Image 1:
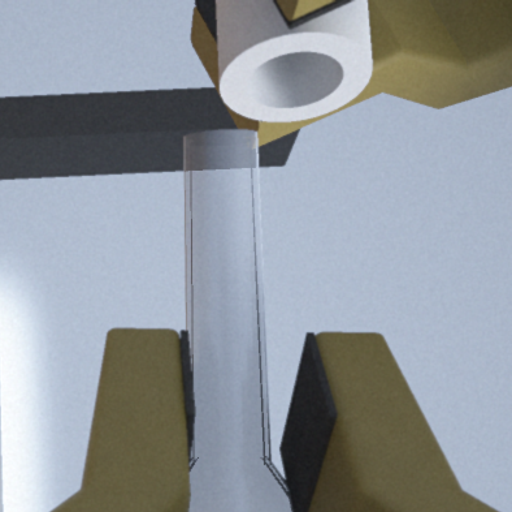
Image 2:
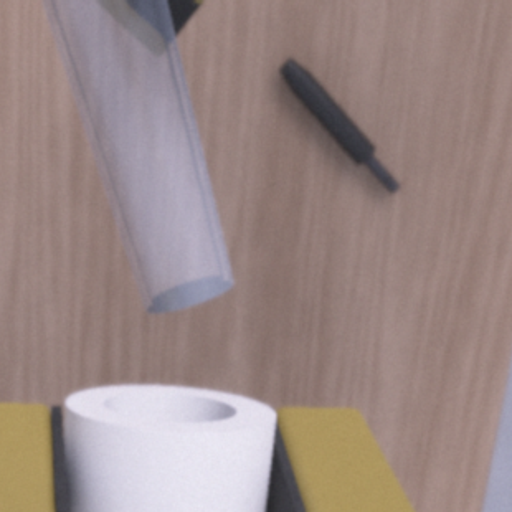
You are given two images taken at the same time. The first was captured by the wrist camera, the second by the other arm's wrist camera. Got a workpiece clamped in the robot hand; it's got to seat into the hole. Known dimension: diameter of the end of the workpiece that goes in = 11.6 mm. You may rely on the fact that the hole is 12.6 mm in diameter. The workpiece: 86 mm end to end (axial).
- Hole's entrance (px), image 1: (294, 81)
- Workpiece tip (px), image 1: (220, 135)
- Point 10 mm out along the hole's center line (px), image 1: (298, 152)
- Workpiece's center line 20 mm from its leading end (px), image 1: (224, 295)
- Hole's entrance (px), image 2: (169, 406)
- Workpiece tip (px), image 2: (189, 296)
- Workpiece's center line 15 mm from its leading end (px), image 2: (147, 149)
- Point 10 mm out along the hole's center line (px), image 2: (178, 299)
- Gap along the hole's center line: 9.2 mm
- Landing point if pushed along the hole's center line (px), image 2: (181, 385)
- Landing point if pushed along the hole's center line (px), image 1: (217, 68)
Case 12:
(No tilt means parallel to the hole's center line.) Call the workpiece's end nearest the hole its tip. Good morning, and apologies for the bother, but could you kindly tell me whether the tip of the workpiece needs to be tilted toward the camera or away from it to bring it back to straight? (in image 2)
Toward
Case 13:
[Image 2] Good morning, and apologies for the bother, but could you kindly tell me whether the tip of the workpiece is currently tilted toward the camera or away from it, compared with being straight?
Away
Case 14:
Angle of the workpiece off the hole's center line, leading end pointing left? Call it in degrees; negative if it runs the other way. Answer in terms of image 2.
-21
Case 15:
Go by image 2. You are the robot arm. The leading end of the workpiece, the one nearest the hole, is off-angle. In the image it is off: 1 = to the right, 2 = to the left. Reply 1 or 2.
1
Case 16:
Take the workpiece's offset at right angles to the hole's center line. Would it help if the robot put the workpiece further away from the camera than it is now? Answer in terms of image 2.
No
